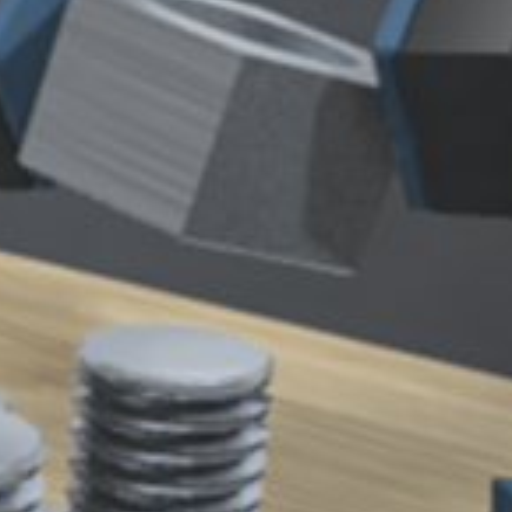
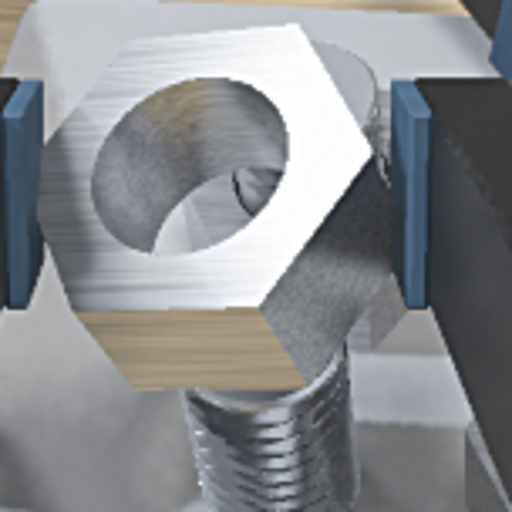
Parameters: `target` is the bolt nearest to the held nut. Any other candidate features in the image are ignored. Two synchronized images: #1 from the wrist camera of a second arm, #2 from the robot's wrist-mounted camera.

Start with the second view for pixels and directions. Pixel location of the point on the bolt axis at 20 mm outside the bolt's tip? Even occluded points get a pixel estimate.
(241, 220)
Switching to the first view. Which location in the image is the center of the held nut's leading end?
(191, 199)
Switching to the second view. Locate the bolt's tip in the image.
(258, 331)
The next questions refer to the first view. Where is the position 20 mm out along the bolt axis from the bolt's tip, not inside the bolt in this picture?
(192, 147)
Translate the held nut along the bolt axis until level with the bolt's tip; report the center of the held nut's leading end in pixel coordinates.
(178, 350)
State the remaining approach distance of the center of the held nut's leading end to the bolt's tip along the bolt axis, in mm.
15.0 mm
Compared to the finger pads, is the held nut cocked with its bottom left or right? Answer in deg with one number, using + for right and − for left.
-19
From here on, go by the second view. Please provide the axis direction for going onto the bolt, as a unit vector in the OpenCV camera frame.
[0.10, 0.71, 0.70]
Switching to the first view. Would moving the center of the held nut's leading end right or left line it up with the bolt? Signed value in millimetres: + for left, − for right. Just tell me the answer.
0.3
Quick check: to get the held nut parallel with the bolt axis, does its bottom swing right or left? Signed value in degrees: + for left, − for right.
-14
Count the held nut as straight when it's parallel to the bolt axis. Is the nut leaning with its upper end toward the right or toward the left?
Its upper end is leaning toward the right.
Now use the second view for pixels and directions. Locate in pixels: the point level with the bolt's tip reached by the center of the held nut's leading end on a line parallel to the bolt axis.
(255, 332)
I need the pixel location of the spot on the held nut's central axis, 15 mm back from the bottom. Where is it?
(196, 173)
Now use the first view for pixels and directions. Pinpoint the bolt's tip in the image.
(175, 349)
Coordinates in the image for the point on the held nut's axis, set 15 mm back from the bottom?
(244, 48)
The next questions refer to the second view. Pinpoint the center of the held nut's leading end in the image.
(243, 250)
